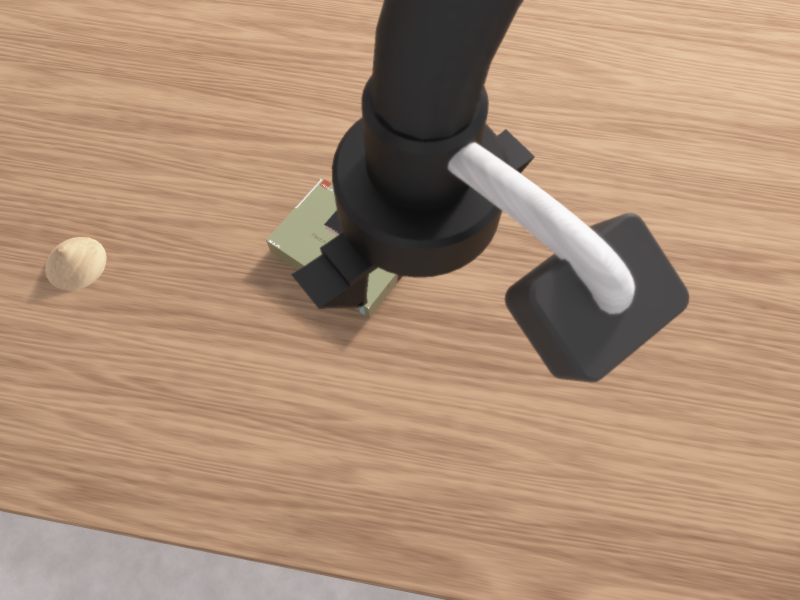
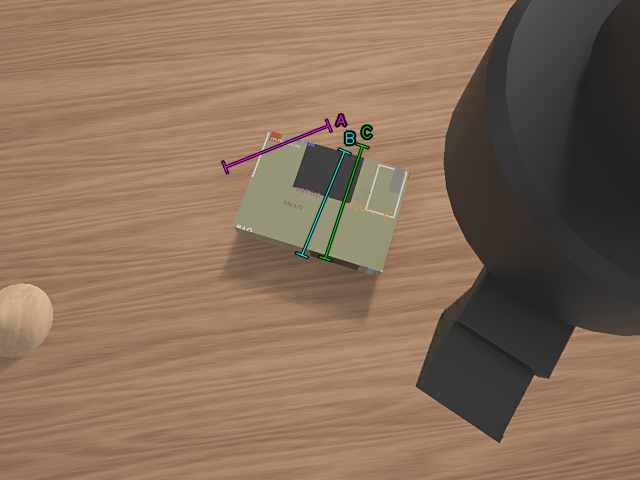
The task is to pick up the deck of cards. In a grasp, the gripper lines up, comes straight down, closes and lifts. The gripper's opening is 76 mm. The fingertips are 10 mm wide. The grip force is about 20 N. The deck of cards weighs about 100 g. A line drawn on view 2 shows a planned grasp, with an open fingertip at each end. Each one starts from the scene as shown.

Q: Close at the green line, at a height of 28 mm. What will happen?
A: The fingers miss it, and close on air.

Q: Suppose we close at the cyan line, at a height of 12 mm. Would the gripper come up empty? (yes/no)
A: no
